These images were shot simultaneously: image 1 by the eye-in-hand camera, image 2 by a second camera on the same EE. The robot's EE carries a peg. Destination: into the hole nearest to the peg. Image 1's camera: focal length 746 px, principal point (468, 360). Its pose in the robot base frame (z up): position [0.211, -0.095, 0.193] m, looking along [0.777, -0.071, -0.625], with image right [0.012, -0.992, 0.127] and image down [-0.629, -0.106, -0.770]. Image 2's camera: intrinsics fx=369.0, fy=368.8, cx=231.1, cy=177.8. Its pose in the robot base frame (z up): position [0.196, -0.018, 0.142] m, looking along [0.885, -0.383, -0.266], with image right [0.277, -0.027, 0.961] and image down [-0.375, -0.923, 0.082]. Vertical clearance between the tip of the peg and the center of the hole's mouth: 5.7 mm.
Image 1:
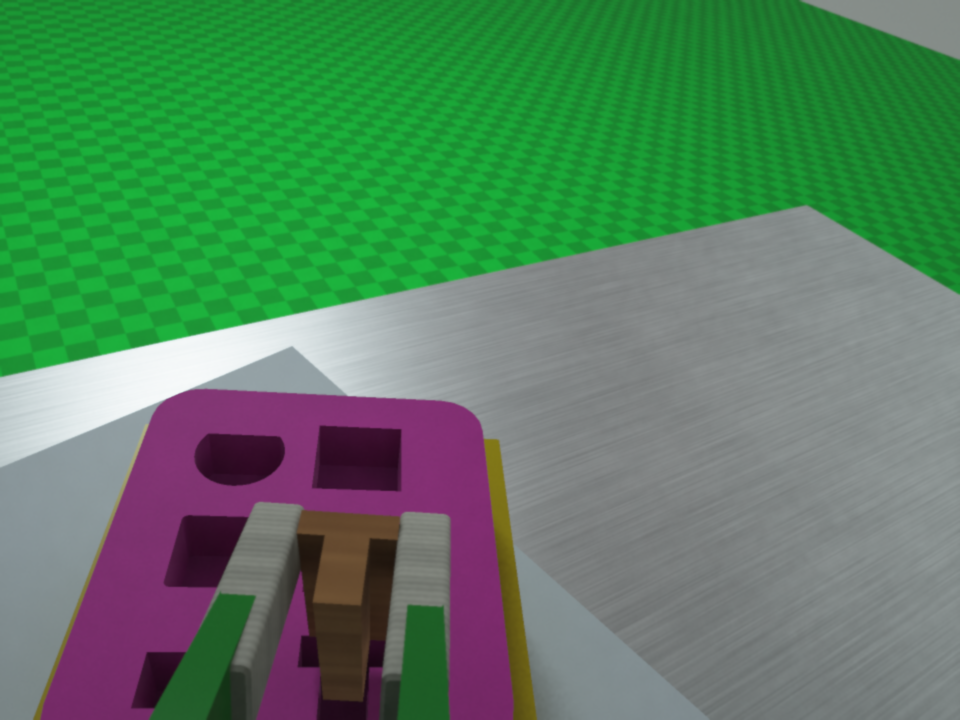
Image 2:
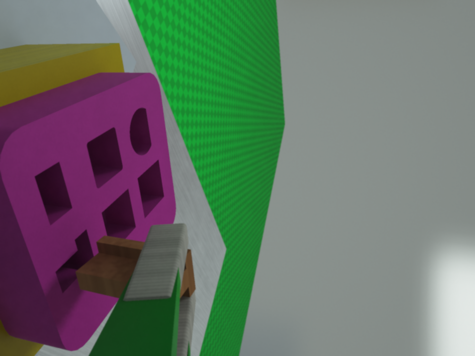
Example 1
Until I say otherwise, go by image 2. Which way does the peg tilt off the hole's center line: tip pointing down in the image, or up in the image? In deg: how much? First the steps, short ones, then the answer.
Tip at (93, 266)
30 mm back along its center line: (176, 283)
If it were straight, that would be at (180, 281)
The difference has a component of 2.6 px down in the image
At about 3.52 px/mm, that's 2.6 / 3.52 = 0.7 mm
Its rear end leans asin(0.7 / 30) = 1° that way, so its tip points up in the image
Answer: up, 1°

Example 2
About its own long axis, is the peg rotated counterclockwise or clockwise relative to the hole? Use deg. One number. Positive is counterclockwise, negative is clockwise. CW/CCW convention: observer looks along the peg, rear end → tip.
-4

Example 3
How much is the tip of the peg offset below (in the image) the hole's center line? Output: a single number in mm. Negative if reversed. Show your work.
Tip at (93, 266), hole at (76, 265)
Gap along the axis ≈ 5.7 mm
Pushed straight in, it lands at (78, 264)
Its miss has a component of 1.3 px up in the image
Scale that way ≈ 3.24 px/mm
Offset = 1.3 / 3.24 = 0.4 mm
Answer: -0.4

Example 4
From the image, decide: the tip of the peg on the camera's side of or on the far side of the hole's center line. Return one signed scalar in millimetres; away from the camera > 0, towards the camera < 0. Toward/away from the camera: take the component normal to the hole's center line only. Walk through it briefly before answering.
Image 2: tip at (93, 266), hole at (76, 265)
Image 1: tip at (348, 656), hole at (344, 679)
Let g be the gap along the axis, d the offset away from image 2's camera, and s the offset downward in image 2
s ≈ -0.4 mm
In image 2 it looks 5.3 mm out along the axis: 0.81 g + 0.59 d = 5.3
In image 1 it looks 0.5 mm across the axis (right is positive): 0.72 d + 0.69 s = 0.5
Solving: g = 5.8 mm, d = 1.1 mm
Answer: 1.1

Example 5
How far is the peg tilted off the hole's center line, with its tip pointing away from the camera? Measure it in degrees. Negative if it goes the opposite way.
5

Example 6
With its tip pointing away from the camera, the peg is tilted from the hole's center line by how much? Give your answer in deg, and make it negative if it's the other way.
5
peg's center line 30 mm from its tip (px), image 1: (344, 563)
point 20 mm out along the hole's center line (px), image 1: (347, 616)
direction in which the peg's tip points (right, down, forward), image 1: [-0.09, 0.72, 0.69]
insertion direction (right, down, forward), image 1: [-0.13, 0.77, 0.63]
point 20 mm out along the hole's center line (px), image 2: (131, 274)
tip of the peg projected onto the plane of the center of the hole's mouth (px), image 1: (347, 673)

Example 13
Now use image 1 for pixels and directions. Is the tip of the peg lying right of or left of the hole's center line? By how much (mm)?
right, 0.5 mm

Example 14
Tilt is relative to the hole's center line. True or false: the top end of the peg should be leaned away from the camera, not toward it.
True

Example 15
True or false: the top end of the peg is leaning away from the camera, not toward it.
False
